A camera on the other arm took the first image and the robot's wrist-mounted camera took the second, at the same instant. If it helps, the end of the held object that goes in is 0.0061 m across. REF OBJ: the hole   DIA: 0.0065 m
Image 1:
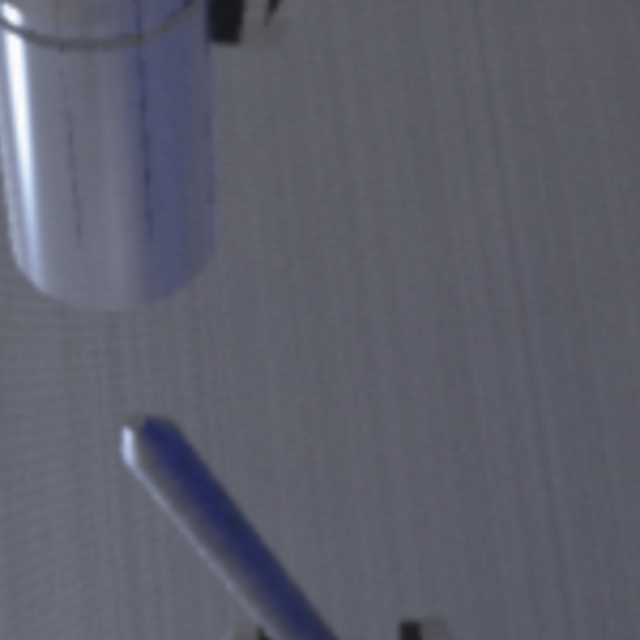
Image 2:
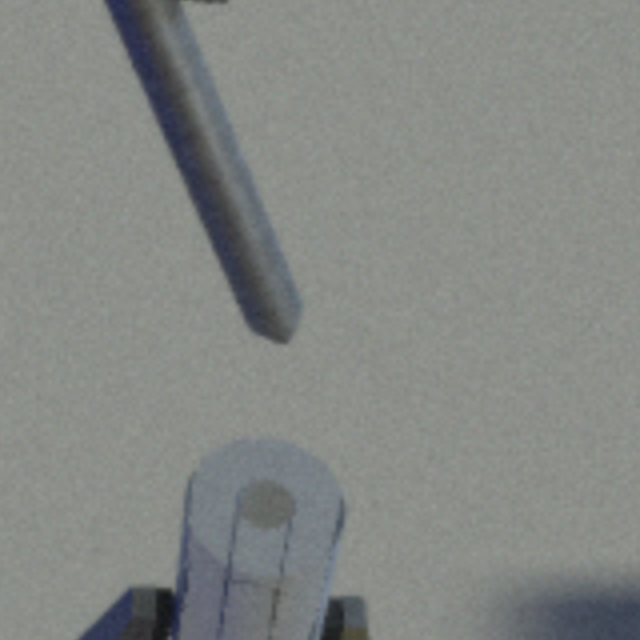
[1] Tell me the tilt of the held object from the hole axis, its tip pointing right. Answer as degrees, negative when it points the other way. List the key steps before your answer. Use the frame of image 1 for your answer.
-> Tip at (135, 422)
30 mm back along its center line: (248, 566)
If it were straight, that would be at (147, 596)
The difference has a component of 102.4 px right
At about 9.2 px/mm, that's 102.4 / 9.2 = 11.1 mm
Its rear end leans asin(11.1 / 30) = 22° that way, so its tip points left
Answer: -22
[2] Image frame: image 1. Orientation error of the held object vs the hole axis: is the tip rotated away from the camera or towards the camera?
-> Towards
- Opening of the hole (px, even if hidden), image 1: (114, 233)
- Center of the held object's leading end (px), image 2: (284, 336)
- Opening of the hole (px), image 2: (265, 503)
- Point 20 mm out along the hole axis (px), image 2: (282, 390)
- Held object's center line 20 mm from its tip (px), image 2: (225, 196)
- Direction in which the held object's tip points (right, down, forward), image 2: [0.30, 0.77, 0.57]
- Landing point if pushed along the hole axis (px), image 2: (260, 495)
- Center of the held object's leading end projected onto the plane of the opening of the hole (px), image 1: (120, 225)
